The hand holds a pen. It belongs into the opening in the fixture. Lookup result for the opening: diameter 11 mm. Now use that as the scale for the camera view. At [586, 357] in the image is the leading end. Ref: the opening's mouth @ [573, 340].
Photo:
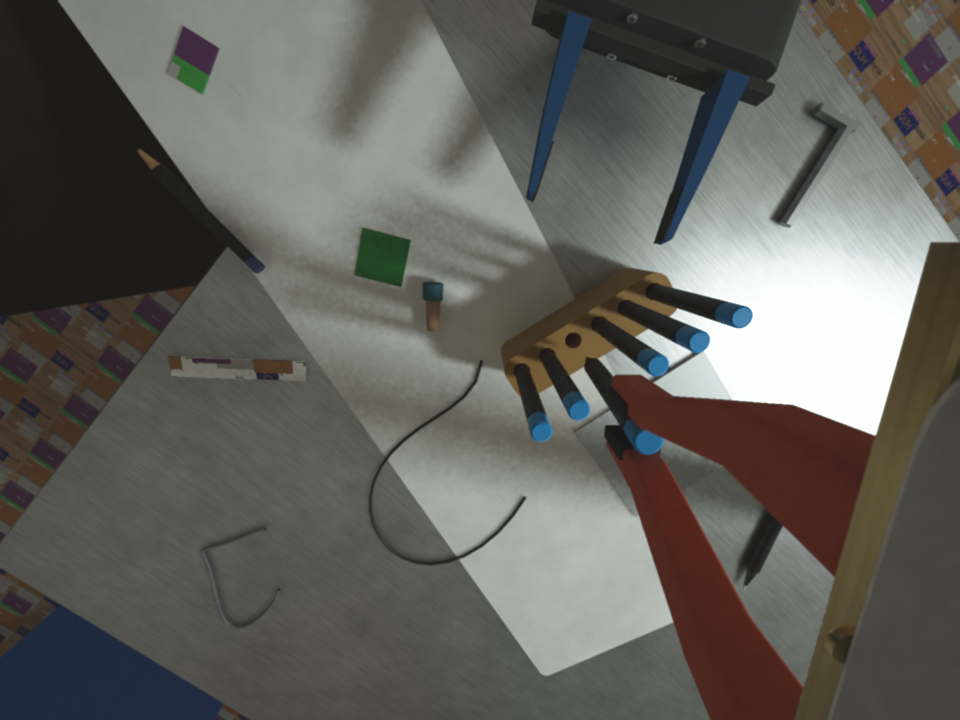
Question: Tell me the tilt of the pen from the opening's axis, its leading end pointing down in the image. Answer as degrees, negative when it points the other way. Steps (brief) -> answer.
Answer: Leading end at [586, 357]
50 mm back along its center line: [601, 377]
If it were straight, that would be at [609, 382]
The difference has a component of 4.6 px up in the image
At about 1.79 px/mm, that's 4.6 / 1.79 = 2.6 mm
Its tail end leans asin(2.6 / 50) = 3° that way, so its leading end points down in the image
Answer: 3
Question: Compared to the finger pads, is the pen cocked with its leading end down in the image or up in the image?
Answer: Down
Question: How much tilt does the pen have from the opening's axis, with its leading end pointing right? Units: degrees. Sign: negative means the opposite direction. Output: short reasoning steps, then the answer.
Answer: Leading end at [586, 357]
50 mm back along its center line: [601, 377]
If it were straight, that would be at [609, 382]
The difference has a component of 7.9 px left
At about 1.88 px/mm, that's 7.9 / 1.88 = 4.2 mm
Its tail end leans asin(4.2 / 50) = 5° that way, so its leading end points right
Answer: 5
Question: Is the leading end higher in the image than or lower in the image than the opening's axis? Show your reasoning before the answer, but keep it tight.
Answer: Leading end at [586, 357], opening at [573, 340]
Gap along the axis ≈ 15.5 mm
Pushed straight in, it lands at [580, 351]
Its miss has a component of 10.9 px down in the image
Scale that way ≈ 1.43 px/mm
Offset = 10.9 / 1.43 = 7.6 mm
Answer: Lower
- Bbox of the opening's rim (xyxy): [564, 332, 581, 348]
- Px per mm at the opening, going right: 1.5
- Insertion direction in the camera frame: [0.00, -0.28, 0.96]
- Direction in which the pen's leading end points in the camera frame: [0.08, -0.22, 0.97]
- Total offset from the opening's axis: 9.5 mm
